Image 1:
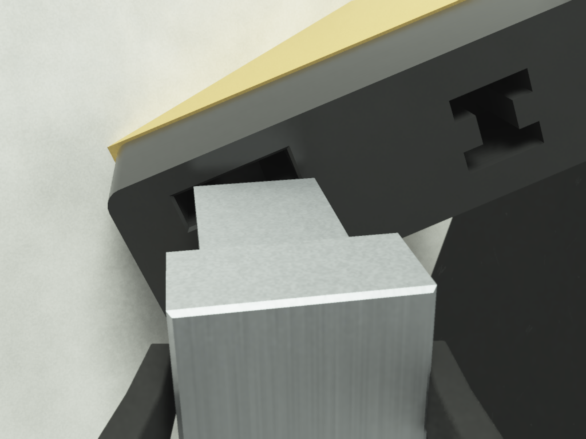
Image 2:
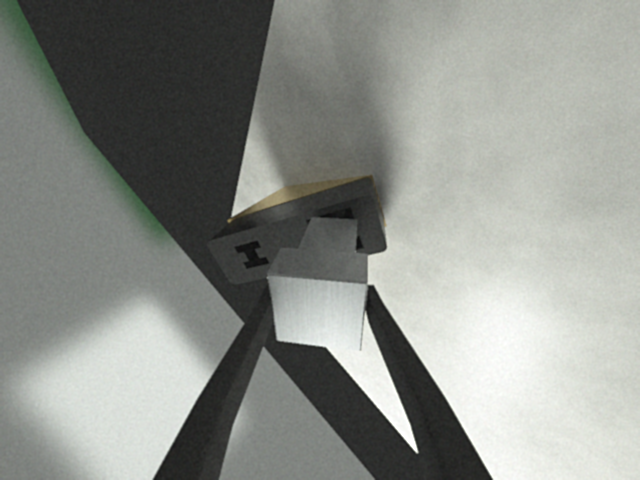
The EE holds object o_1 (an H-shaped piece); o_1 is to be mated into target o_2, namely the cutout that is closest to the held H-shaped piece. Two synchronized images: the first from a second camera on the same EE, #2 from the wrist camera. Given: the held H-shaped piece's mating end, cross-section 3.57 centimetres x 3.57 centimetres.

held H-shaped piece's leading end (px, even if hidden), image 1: x=256, y=235
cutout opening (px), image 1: x=253, y=224
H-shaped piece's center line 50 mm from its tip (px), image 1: x=280, y=319
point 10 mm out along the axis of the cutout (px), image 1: x=257, y=237
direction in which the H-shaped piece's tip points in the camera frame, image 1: [-0.16, -0.38, 0.91]
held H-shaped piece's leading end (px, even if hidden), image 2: x=334, y=237
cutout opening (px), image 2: x=335, y=233
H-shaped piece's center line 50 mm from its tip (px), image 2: x=325, y=274
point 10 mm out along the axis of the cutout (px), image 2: x=333, y=239
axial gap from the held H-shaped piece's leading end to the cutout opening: 7.5 mm
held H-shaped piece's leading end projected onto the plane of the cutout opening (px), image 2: x=335, y=233
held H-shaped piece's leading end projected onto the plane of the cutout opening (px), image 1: x=253, y=226
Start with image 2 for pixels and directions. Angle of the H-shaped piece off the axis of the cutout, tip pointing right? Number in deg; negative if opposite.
0
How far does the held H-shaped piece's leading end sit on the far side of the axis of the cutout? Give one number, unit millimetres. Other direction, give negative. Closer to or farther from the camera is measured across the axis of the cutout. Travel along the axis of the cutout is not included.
-0.4
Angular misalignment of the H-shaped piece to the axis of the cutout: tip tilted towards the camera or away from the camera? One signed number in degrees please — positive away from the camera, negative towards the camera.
-1
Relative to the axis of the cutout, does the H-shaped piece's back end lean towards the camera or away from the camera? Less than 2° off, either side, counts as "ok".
ok
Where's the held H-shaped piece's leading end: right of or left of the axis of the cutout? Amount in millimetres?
left, 0.1 mm
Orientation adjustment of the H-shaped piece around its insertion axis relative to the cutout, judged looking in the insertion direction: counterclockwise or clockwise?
counterclockwise
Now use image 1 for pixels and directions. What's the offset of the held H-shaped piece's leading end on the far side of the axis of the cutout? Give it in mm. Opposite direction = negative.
+0.4
